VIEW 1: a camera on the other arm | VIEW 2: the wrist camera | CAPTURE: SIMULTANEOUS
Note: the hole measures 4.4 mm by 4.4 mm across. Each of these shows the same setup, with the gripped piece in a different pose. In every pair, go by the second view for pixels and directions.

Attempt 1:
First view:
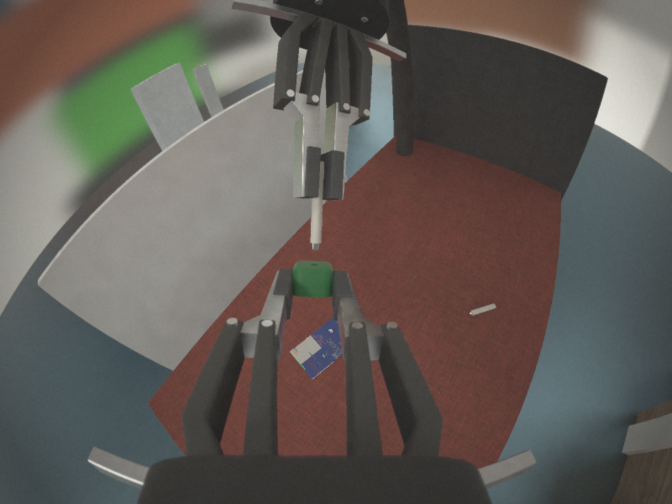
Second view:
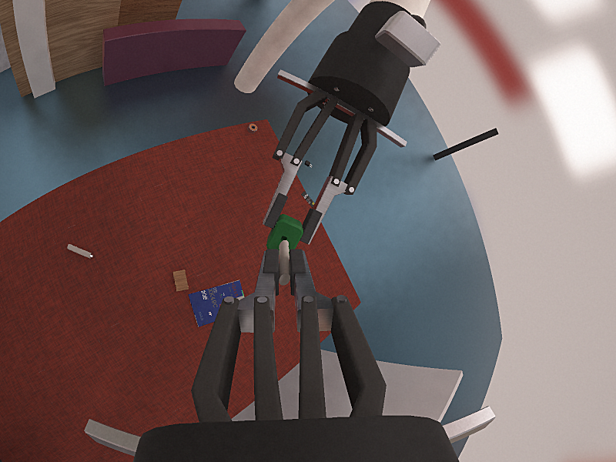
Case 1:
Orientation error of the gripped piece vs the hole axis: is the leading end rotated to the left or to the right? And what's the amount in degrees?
0°
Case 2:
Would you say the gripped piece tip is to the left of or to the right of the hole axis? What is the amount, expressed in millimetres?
left, 0.1 mm
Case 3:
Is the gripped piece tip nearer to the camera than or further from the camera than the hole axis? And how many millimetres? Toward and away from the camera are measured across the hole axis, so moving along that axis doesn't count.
0.0 mm
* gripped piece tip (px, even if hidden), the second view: (283, 243)
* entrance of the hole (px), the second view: (283, 238)

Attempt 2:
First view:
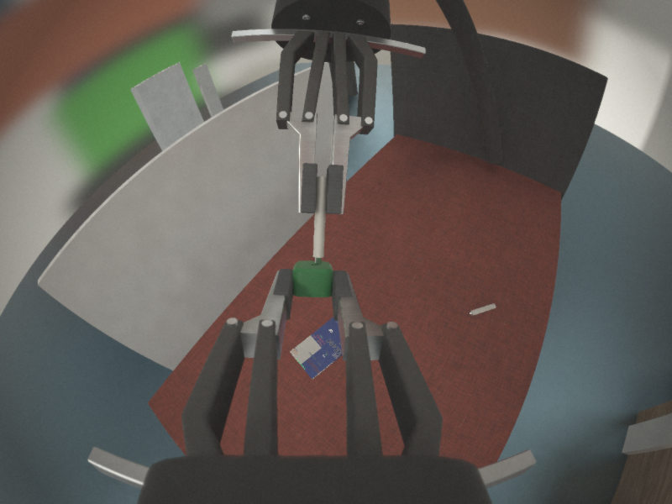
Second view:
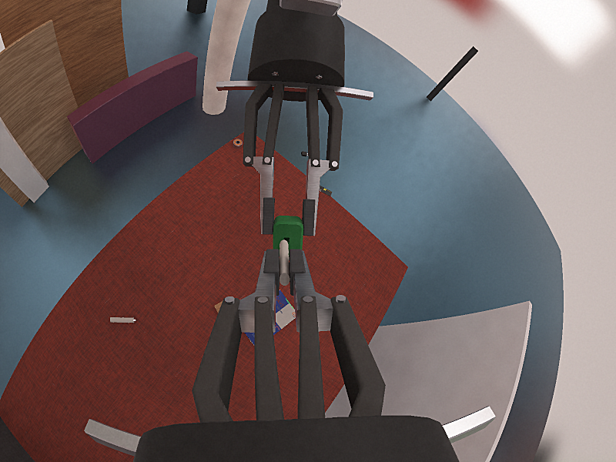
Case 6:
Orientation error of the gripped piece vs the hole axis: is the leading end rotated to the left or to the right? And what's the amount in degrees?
0°
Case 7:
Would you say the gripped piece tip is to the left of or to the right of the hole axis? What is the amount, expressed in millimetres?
left, 2.2 mm
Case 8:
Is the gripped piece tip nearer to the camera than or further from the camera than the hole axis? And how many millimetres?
further, 2.6 mm
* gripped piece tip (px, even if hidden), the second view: (283, 243)
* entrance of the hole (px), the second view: (286, 240)

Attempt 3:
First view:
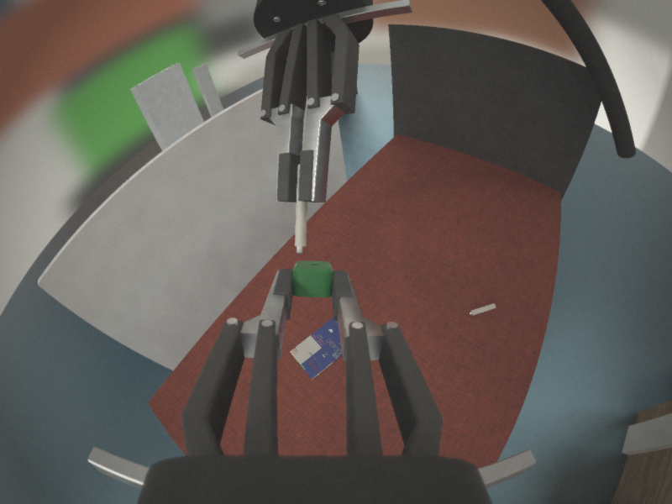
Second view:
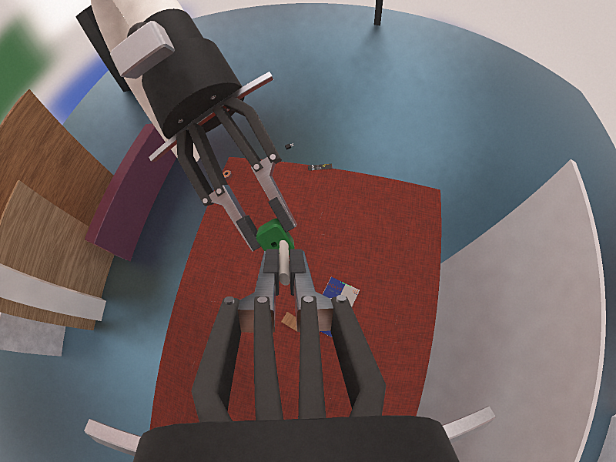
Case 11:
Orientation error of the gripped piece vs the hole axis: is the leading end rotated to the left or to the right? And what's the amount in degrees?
0°
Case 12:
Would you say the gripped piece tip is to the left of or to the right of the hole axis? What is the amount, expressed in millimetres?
right, 7.7 mm
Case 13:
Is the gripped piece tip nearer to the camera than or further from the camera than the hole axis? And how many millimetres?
nearer, 4.5 mm
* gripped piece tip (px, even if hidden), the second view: (283, 243)
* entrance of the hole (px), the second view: (274, 244)

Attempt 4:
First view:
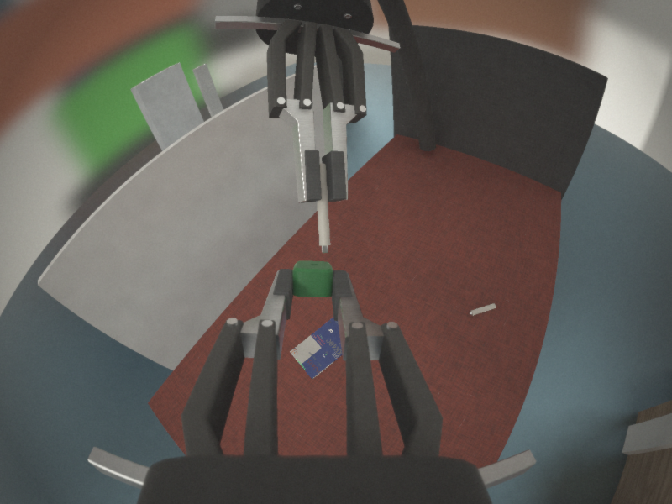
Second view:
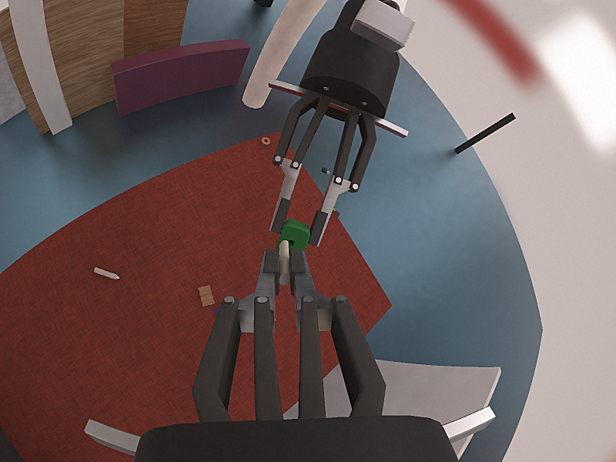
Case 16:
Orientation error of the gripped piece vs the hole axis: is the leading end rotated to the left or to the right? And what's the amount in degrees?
left, 6°
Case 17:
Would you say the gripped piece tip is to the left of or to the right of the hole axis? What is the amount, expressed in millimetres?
left, 5.9 mm
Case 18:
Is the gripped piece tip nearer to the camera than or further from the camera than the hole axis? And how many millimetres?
nearer, 1.5 mm
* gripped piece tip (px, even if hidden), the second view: (283, 243)
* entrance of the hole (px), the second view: (291, 242)

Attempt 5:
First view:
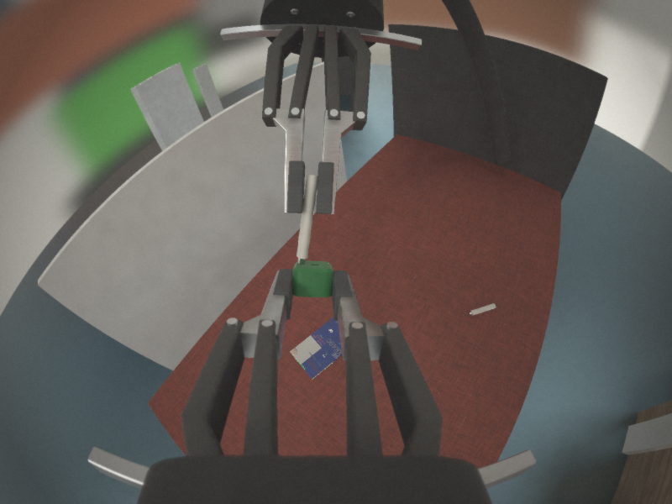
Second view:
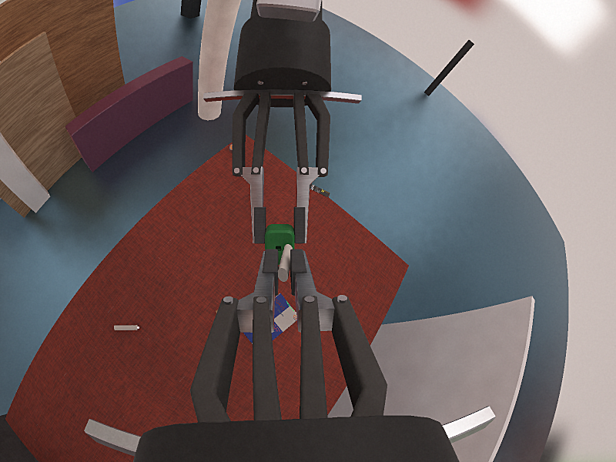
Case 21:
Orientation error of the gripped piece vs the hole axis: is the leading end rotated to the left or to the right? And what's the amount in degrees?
right, 5°
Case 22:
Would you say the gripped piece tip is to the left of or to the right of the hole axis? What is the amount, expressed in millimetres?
right, 8.2 mm
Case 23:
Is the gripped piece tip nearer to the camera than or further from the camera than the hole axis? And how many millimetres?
nearer, 0.2 mm
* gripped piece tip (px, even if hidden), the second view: (288, 248)
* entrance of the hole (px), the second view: (278, 248)
